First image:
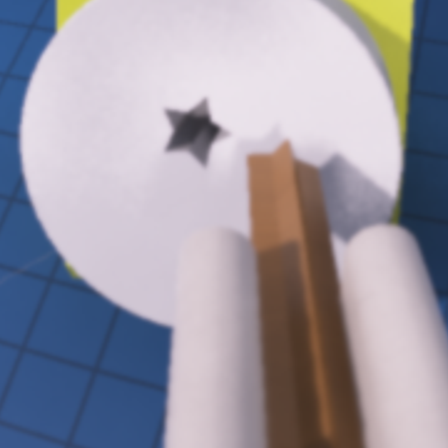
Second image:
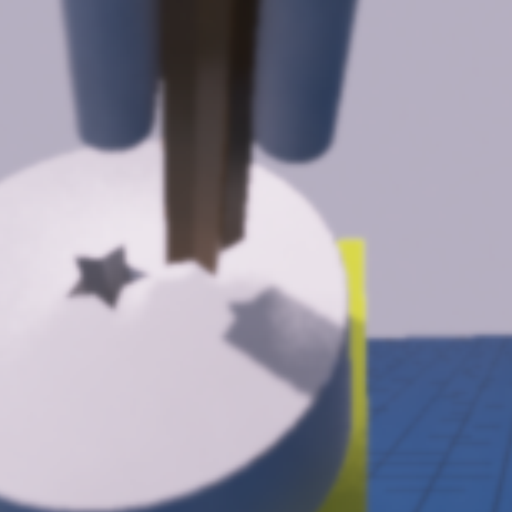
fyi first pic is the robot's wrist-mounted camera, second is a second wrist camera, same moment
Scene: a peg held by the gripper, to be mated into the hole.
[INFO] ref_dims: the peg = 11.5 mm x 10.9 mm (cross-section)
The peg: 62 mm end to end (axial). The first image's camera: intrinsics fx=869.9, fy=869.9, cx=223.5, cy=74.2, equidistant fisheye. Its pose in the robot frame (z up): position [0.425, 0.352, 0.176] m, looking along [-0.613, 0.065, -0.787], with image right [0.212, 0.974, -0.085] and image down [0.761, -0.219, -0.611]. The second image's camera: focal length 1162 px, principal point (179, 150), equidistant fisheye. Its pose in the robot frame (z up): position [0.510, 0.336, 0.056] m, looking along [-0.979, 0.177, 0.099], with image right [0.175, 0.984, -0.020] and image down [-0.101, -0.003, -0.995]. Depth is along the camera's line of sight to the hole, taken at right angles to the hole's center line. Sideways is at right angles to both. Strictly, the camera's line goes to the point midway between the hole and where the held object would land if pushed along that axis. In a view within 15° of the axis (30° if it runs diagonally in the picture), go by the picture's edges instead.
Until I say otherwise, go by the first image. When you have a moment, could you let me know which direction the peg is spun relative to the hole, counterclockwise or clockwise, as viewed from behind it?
Counterclockwise

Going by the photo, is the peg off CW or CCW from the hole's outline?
It's off 6° CCW.

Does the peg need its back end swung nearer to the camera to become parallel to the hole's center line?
yes

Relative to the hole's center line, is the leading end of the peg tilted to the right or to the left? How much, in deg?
12° left
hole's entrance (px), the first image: (194, 132)
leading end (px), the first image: (279, 169)
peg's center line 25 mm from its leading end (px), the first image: (290, 261)
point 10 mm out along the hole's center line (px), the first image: (183, 149)
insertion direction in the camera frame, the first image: [0.15, -0.21, 0.97]
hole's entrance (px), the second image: (105, 275)
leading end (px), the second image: (200, 243)
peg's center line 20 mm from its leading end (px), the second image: (202, 159)
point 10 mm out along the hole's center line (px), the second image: (92, 229)
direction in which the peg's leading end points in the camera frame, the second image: [0.00, 0.57, 0.82]
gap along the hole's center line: 10 mm
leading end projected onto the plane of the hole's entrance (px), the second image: (208, 288)
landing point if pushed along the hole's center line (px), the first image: (284, 151)

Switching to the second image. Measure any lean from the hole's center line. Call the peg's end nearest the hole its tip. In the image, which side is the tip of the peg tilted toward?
Left

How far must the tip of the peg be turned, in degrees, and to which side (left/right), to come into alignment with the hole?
5 degrees, right
